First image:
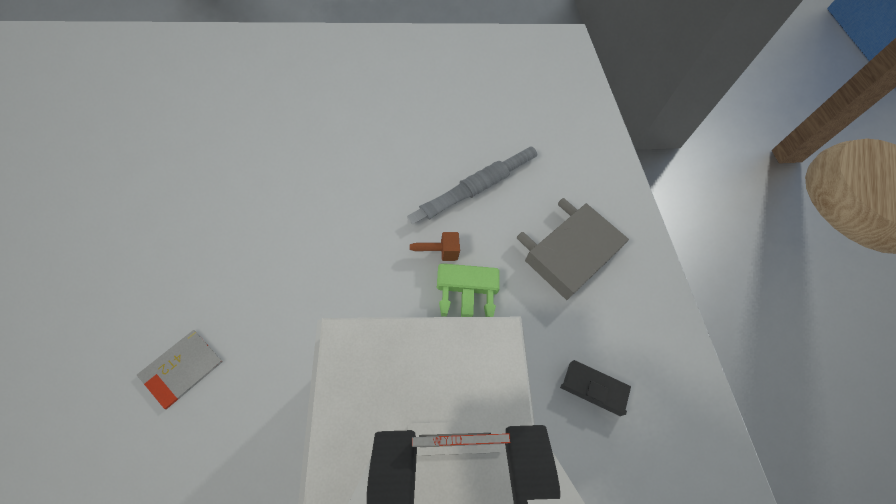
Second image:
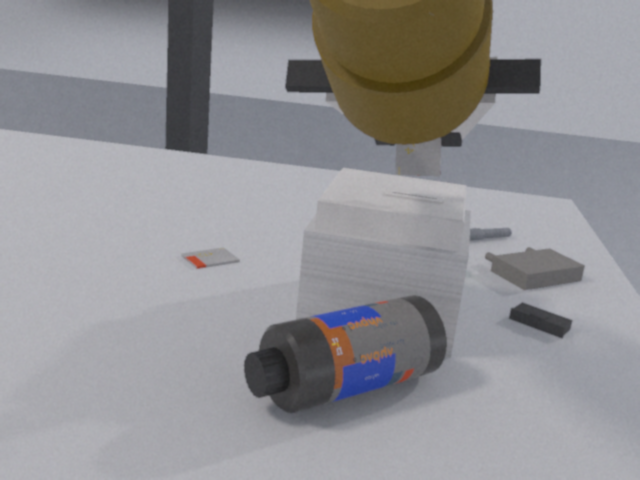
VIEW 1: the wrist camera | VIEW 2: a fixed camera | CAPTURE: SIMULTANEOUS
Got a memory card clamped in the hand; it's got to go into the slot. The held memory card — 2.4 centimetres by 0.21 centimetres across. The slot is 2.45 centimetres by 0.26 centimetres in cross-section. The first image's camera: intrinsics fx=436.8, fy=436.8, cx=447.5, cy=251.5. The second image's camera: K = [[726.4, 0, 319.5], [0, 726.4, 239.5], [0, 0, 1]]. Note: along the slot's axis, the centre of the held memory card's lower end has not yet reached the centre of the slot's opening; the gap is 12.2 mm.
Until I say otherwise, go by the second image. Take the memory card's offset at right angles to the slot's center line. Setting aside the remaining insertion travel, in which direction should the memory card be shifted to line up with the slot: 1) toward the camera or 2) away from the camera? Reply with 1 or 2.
2

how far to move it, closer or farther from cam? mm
farther, 2 mm

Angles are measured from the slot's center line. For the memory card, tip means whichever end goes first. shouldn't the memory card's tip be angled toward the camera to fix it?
yes

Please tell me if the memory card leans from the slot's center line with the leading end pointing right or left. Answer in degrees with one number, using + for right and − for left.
7
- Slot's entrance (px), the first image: (455, 437)
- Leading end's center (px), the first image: (460, 442)
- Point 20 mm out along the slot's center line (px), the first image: (462, 431)
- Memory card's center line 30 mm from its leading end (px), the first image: (460, 440)
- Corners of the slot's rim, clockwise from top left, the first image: (419, 434), (490, 432), (491, 440), (419, 443)
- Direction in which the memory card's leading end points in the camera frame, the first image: [0.03, 0.41, 0.91]
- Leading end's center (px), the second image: (417, 175)
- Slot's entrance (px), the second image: (414, 195)
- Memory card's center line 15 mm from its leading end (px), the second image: (418, 148)
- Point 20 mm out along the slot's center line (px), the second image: (419, 160)
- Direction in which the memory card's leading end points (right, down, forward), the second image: [0.03, 0.93, 0.37]
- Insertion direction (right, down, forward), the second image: [-0.09, 0.93, 0.34]
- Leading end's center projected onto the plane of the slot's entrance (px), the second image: (414, 196)
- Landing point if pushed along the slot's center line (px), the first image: (456, 445)
